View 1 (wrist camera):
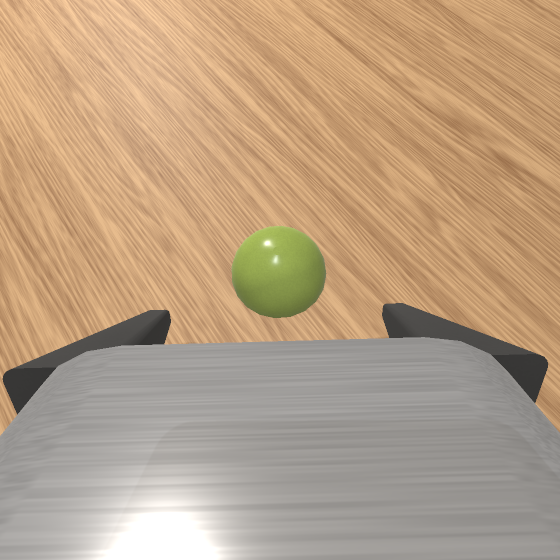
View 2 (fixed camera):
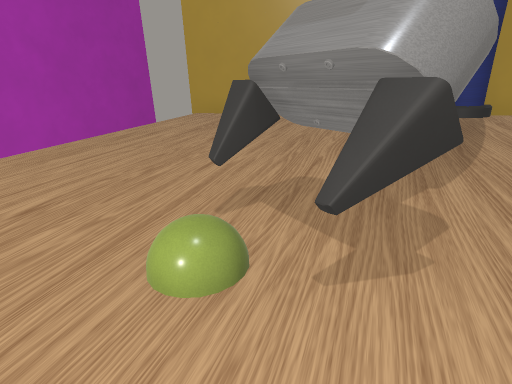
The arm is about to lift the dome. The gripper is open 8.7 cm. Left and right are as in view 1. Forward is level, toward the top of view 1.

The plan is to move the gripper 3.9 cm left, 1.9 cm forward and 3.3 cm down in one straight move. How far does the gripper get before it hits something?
About 4.4 cm

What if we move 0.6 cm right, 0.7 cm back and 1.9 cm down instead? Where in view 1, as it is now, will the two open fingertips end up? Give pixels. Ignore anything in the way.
[193, 344] and [387, 339]

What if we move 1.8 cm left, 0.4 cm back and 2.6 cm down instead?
[145, 343] and [331, 337]
